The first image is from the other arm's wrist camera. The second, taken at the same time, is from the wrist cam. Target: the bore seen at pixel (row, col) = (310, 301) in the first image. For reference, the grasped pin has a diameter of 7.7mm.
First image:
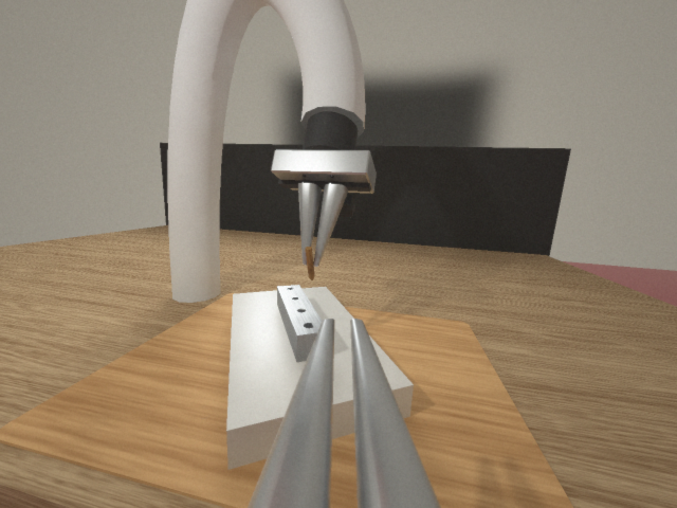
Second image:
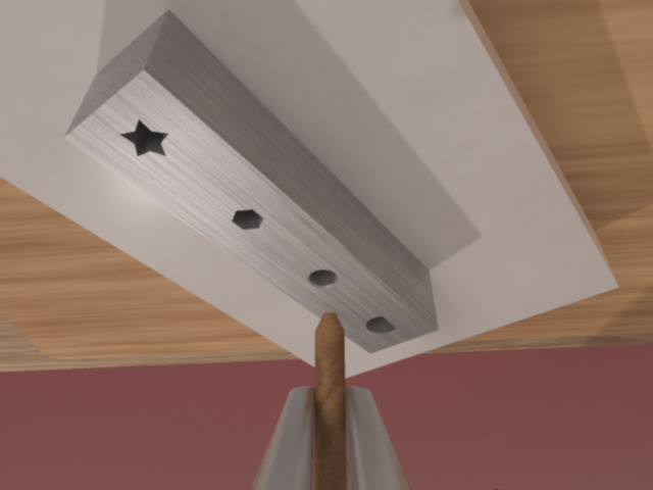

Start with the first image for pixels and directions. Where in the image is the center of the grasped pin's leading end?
[312, 279]
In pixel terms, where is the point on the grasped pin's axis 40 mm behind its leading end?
[308, 250]
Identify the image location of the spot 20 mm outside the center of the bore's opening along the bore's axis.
[301, 293]
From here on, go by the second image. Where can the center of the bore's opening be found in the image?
[323, 279]
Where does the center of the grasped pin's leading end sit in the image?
[329, 313]
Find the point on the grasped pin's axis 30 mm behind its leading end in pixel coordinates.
[330, 436]
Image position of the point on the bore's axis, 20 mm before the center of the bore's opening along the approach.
[322, 331]
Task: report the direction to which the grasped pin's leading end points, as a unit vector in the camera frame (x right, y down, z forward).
[0.00, -0.93, 0.37]
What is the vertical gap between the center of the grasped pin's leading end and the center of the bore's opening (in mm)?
29.2 mm
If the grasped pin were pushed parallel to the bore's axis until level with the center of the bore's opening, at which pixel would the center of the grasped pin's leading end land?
[329, 229]
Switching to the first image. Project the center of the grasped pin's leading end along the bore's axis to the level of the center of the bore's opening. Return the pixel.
[311, 302]
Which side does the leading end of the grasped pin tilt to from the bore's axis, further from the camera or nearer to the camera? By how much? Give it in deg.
Further, 17.1 degrees
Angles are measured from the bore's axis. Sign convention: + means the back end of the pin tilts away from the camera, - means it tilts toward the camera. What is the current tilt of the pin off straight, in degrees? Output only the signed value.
-17.1
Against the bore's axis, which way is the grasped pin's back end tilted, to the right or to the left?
Left
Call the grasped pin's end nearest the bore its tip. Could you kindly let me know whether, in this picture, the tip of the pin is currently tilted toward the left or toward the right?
The tip is tilted toward the right.
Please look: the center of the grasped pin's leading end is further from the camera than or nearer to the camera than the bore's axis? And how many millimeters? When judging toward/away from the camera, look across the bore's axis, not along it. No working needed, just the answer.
Further, 21.7 mm
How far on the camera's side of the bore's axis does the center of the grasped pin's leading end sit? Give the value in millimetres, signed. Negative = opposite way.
-21.7
